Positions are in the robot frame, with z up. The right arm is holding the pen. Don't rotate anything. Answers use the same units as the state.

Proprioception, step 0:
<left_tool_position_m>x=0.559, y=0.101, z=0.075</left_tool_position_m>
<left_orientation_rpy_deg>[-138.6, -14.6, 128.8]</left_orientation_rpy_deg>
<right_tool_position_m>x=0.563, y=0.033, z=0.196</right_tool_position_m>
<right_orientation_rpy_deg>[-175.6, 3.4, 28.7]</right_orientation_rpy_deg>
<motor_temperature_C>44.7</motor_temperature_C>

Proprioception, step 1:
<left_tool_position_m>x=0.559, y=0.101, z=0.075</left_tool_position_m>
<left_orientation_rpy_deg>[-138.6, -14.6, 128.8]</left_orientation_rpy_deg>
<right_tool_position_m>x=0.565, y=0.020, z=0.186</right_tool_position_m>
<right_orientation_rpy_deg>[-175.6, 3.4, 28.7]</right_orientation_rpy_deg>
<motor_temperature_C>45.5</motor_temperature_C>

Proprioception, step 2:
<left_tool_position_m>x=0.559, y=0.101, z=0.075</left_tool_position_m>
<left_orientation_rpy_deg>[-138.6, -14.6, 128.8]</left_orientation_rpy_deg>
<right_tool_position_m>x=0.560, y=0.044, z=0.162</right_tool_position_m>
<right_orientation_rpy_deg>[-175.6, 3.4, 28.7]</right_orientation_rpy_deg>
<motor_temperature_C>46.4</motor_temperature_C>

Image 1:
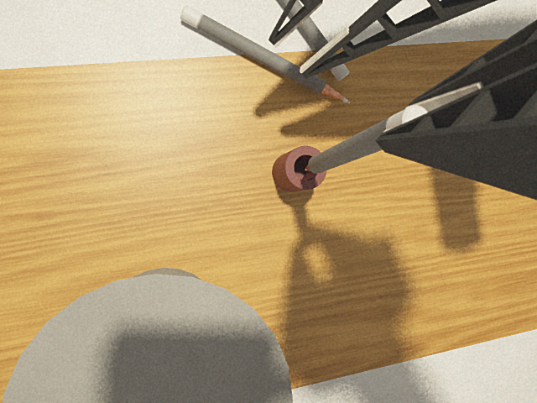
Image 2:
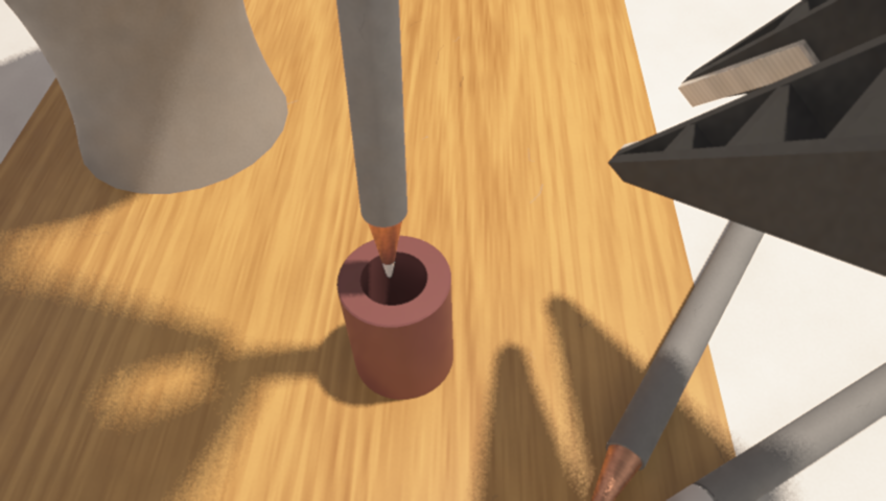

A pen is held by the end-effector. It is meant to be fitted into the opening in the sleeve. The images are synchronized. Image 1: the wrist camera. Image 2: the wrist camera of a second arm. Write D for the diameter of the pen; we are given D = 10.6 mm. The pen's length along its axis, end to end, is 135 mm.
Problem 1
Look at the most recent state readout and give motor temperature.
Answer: 46.4 C
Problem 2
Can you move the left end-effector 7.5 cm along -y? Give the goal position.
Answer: x=0.559, y=0.026, z=0.075
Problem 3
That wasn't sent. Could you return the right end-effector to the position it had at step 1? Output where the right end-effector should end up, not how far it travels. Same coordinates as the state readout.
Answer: x=0.565, y=0.020, z=0.186
